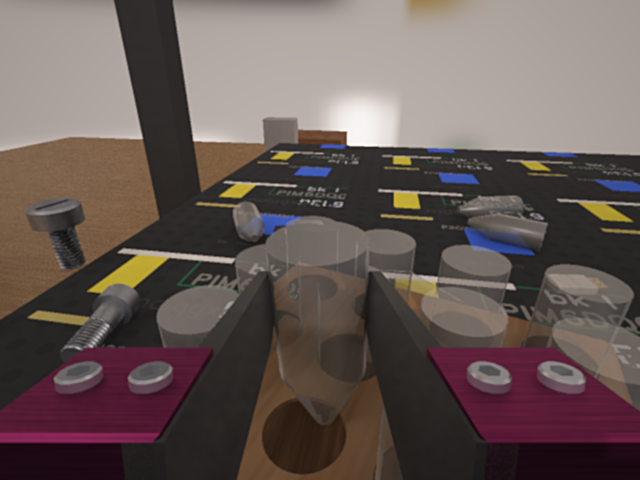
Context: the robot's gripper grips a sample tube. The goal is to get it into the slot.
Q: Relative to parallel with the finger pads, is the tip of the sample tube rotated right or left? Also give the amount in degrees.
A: Right, 2°
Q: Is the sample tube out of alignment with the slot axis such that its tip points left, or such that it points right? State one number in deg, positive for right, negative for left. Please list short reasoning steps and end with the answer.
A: Tip at [324, 416]
50 mm back along its center line: [319, 297]
If it were straight, that would be at [325, 296]
The difference has a component of 6.2 px left
At about 3.46 px/mm, that's 6.2 / 3.46 = 1.8 mm
Its top leans asin(1.8 / 50) = 2° that way, so its tip points right
Answer: +2
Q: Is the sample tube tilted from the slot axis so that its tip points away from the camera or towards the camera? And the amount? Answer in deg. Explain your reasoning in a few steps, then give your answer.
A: If it were straight, the sample tube would be seen about 38° from end-on
It's seen about 38° from end-on
Its top leans 38 - 38 = 0°
Answer: 0°
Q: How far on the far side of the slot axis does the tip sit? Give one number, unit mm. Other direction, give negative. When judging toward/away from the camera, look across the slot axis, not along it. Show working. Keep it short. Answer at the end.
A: Tip at [324, 416], slot at [304, 431]
Gap along the axis ≈ 0.8 mm
Pushed straight in, it lands at [324, 417]
Its miss has a component of 13.0 px away from the camera
Scale that way ≈ 2.61 px/mm
Offset = 13.0 / 2.61 = 5.0 mm
Answer: +5.0
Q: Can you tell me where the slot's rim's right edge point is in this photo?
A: [346, 430]
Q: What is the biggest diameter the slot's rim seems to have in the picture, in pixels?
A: 85 px
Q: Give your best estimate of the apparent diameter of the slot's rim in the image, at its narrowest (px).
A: 77 px
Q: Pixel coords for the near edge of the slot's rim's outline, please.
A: [303, 474]
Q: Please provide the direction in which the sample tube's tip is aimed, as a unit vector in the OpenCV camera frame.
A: [0.04, 0.90, 0.43]
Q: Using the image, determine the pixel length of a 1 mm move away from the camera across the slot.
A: 2.7
